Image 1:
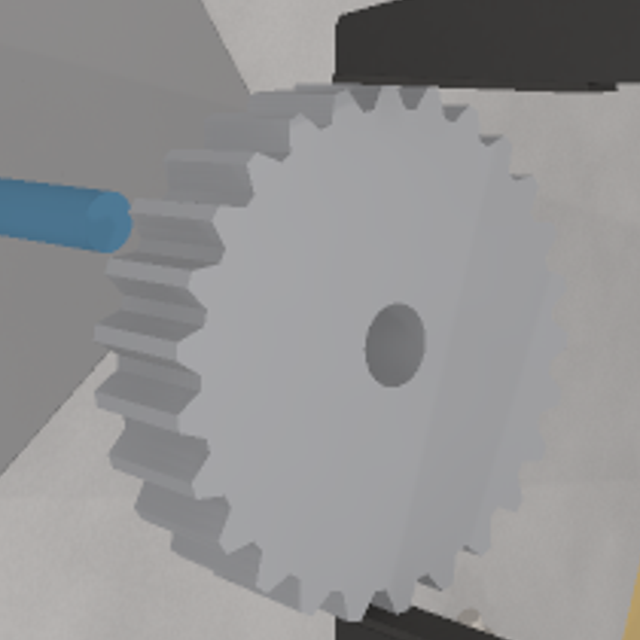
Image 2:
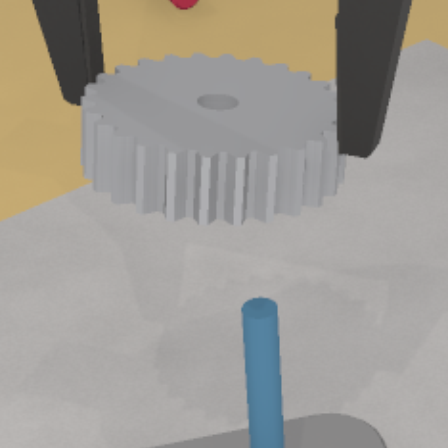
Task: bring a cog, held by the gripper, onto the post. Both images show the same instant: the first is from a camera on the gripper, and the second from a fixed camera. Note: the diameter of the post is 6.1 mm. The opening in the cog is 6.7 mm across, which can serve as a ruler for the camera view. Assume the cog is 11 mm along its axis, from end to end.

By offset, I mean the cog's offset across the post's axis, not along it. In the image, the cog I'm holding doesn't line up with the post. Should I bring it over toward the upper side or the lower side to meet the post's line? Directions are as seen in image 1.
upper
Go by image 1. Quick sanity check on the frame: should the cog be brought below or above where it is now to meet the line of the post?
Above
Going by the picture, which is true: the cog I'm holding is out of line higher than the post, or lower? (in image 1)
lower
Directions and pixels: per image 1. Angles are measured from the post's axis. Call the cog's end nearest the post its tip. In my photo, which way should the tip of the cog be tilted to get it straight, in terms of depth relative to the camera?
Toward the camera
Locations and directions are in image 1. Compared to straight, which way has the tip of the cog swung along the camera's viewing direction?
Away from the camera
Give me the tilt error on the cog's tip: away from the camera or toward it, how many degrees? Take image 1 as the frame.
Away from the camera, 8.4°
